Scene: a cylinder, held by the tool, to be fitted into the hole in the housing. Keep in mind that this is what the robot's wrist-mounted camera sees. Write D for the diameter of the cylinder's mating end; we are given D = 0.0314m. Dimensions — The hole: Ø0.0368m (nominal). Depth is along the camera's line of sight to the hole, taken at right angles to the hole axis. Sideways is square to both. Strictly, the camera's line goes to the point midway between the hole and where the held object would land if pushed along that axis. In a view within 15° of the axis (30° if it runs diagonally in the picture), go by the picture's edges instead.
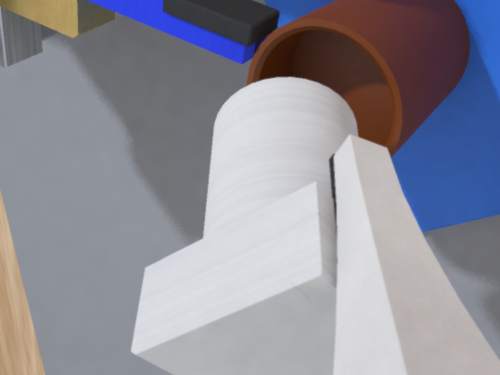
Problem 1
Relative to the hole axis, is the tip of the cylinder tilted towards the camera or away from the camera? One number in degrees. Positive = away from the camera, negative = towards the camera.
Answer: 11
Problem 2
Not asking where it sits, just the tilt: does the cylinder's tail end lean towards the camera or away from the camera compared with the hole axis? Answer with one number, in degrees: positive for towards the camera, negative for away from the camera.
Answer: 11
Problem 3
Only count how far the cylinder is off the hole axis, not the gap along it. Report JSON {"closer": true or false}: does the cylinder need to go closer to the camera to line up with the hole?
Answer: {"closer": false}
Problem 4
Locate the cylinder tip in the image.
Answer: (285, 137)
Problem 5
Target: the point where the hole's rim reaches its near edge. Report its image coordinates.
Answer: (375, 66)
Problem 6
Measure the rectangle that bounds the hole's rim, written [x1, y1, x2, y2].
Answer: [255, 31, 391, 176]
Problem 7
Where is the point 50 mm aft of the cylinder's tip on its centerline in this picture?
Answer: (289, 338)
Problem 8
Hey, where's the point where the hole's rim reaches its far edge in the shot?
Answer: (273, 143)
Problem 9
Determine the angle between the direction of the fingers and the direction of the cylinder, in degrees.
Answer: 0°
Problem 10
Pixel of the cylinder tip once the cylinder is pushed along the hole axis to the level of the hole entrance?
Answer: (325, 107)
